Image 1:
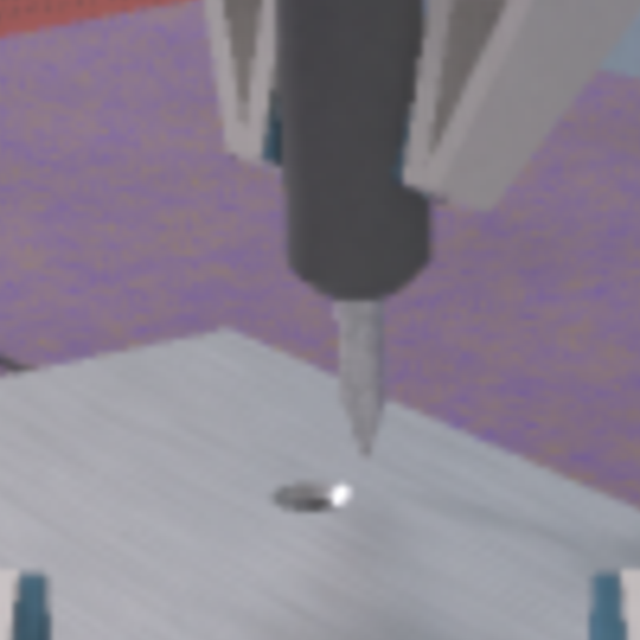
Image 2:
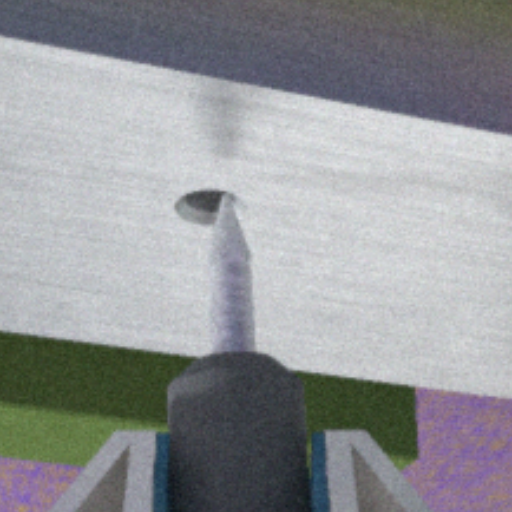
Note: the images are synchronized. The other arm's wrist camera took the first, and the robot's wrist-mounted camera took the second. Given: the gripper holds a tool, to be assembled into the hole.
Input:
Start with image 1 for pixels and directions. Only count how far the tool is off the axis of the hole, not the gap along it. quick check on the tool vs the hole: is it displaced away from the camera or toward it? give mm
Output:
away from the camera, 3 mm

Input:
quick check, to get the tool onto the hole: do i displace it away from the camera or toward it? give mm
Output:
toward the camera, 3 mm

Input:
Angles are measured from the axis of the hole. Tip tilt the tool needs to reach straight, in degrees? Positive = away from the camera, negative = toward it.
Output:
-5.8°

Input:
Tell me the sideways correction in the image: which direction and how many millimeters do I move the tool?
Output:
Left, 4 mm
